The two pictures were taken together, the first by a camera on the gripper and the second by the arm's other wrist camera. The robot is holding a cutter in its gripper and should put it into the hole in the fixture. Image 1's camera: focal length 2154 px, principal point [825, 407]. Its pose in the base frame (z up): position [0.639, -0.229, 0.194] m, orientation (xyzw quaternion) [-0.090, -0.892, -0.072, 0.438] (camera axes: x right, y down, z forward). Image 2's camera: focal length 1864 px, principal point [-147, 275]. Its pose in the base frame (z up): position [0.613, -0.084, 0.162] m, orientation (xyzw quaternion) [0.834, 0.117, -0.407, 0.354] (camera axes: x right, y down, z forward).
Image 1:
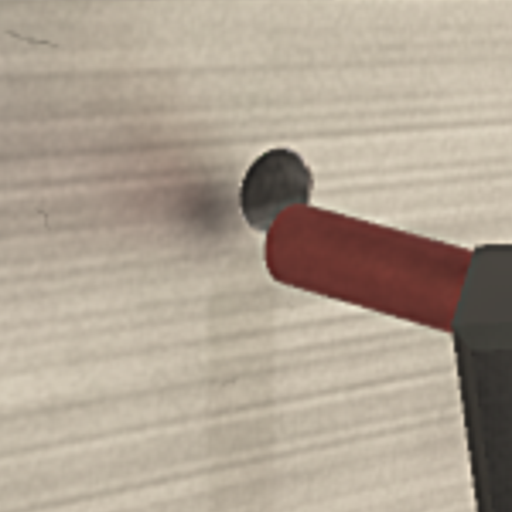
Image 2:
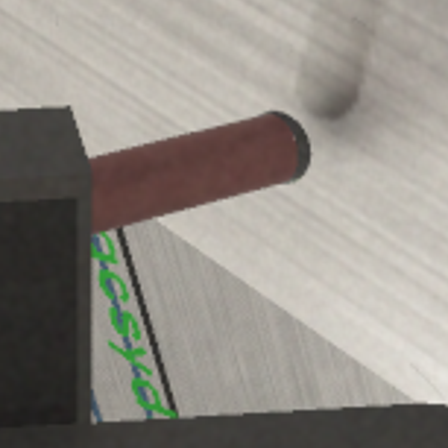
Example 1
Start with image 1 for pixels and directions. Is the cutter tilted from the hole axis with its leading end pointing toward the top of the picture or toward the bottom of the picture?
down

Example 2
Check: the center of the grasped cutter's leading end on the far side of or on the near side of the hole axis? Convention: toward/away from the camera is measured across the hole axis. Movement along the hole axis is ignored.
near side

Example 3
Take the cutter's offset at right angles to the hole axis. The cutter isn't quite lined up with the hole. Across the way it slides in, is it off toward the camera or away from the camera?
toward

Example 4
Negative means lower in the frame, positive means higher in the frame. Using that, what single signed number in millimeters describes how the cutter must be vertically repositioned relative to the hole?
+3.8 mm

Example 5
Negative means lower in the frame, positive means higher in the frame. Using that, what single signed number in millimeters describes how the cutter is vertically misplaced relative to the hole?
-3.8 mm

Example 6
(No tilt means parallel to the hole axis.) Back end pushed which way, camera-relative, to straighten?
Toward the camera.

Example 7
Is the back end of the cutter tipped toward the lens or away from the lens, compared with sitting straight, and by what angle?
Away from the lens, 9°

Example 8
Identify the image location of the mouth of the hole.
[277, 191]

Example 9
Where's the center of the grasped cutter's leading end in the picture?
[287, 242]

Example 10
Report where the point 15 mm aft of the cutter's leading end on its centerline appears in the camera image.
[425, 281]

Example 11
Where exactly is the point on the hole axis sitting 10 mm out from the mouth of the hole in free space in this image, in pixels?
[352, 219]

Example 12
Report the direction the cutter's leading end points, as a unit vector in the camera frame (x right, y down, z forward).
[-0.87, -0.25, 0.41]

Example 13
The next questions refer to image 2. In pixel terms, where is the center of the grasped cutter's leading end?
[277, 148]

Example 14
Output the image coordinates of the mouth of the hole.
[279, 147]

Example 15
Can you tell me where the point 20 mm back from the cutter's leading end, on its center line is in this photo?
[124, 187]

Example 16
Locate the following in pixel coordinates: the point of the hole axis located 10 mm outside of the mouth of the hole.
[218, 173]

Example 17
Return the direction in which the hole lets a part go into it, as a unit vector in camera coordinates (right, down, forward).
[0.75, -0.31, 0.58]

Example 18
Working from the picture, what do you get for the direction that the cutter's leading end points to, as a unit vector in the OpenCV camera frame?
[0.85, -0.22, 0.48]

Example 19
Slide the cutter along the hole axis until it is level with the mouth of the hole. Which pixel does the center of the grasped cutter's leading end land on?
[307, 134]

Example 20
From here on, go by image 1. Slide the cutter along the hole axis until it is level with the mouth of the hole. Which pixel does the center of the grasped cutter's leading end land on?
[250, 228]

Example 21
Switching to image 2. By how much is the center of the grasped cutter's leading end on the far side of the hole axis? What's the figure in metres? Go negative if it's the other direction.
-0.0040

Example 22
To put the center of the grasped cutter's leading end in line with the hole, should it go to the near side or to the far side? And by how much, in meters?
far side, 0.0040 m

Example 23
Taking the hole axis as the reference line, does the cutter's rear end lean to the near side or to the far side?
far side

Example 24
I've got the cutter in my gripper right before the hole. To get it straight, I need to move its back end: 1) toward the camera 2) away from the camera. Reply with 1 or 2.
1
